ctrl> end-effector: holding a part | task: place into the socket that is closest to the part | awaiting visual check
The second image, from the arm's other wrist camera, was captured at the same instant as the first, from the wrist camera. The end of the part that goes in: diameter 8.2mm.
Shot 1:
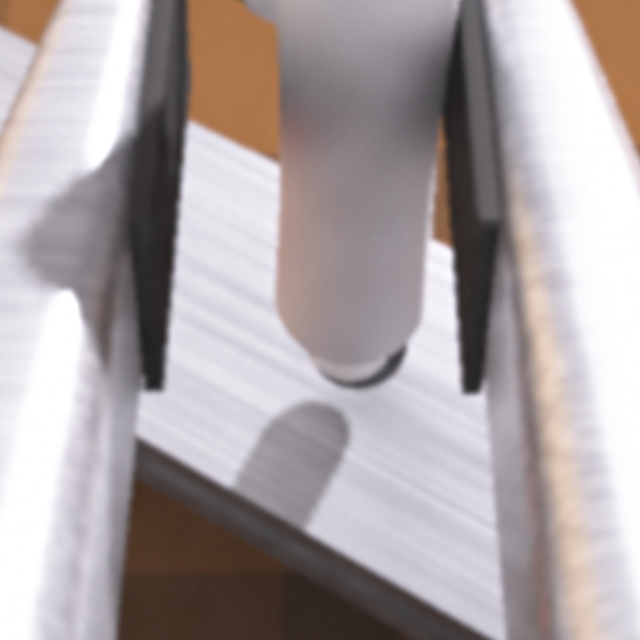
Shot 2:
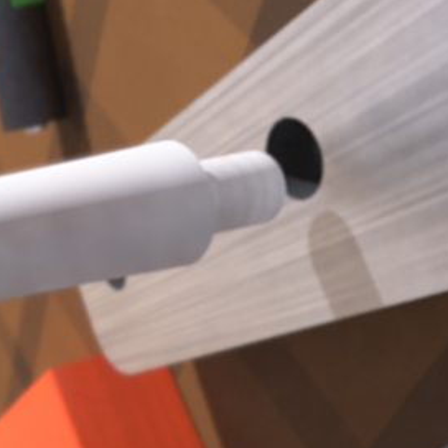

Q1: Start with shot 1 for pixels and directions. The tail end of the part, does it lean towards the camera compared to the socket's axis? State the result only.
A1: Yes
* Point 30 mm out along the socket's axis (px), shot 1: (330, 200)
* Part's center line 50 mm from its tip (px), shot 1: (362, 73)
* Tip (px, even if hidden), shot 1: (348, 341)
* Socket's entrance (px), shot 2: (293, 159)
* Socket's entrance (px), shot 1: (358, 343)
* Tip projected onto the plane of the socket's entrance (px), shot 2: (304, 175)
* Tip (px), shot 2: (260, 187)
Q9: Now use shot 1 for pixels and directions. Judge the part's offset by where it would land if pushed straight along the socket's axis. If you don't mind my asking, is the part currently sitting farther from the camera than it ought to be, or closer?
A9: closer
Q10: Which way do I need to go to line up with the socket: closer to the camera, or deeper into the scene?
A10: Deeper into the scene.
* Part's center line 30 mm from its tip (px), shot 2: (20, 234)
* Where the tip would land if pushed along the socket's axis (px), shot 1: (353, 365)
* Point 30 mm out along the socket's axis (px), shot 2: (53, 220)
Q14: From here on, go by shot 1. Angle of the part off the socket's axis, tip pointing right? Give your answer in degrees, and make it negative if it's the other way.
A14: -6
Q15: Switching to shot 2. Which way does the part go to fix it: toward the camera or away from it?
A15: Away from the camera, 1 mm.
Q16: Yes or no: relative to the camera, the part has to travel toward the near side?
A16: No
